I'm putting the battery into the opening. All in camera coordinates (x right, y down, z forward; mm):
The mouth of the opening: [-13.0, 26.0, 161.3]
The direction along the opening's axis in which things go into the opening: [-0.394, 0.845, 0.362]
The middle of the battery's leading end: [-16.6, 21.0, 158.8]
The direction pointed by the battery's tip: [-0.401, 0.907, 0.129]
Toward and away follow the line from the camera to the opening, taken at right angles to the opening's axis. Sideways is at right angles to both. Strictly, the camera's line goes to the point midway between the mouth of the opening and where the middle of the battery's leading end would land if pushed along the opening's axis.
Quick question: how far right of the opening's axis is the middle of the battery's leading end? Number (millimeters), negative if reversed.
-5.5
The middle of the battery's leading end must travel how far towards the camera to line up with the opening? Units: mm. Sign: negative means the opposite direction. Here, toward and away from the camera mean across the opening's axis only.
-1.2
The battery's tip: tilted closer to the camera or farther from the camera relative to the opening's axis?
Closer
